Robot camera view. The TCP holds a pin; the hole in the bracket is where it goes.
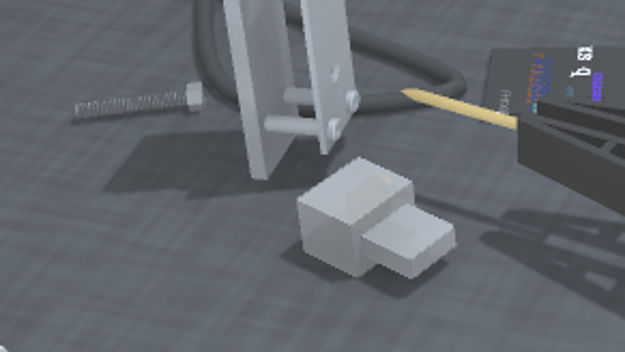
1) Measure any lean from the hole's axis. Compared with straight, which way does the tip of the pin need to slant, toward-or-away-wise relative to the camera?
Toward the camera
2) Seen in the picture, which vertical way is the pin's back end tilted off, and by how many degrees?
Down, 9.0°
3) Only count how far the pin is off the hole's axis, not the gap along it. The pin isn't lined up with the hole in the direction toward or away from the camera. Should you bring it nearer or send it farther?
Farther
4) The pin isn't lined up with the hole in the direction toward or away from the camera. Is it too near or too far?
Too near
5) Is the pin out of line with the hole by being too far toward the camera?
Yes
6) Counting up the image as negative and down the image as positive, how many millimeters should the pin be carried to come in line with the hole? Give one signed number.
-3.7 mm
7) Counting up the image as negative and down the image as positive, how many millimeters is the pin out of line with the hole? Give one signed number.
+3.7 mm
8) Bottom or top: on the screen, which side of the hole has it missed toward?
bottom
